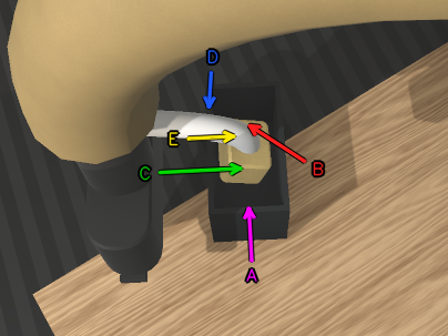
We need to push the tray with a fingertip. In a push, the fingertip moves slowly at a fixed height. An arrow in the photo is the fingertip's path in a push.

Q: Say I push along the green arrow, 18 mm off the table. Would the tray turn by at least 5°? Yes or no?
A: No
